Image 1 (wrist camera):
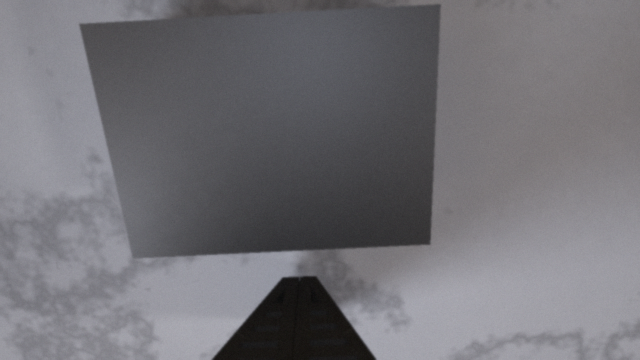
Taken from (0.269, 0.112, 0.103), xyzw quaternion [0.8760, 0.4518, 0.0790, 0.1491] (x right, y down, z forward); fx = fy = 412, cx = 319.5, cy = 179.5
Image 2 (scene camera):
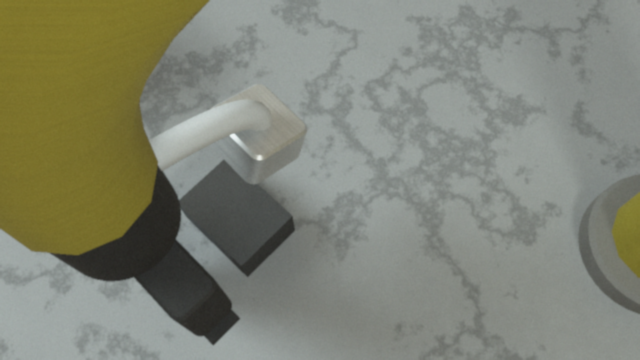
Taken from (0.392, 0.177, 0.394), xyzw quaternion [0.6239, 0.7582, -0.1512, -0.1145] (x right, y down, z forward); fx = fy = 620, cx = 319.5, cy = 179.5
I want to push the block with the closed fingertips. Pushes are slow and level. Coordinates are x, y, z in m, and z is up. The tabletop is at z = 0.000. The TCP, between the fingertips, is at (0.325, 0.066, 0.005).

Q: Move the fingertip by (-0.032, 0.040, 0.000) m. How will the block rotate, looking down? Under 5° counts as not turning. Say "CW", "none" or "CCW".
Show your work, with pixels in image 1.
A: The push goes from (301, 303) to (356, 131).
In image 1, it goes mostly up.
The center of mass is at (278, 126). Projected to the push's height, it's at (282, 117).
The push's line passes right of the center of mass.
Pushing up, right of the center of mass, turns it counterclockwise.
Answer: CCW

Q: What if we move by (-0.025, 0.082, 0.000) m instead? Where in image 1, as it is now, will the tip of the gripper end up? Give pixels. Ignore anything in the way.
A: (524, 54)
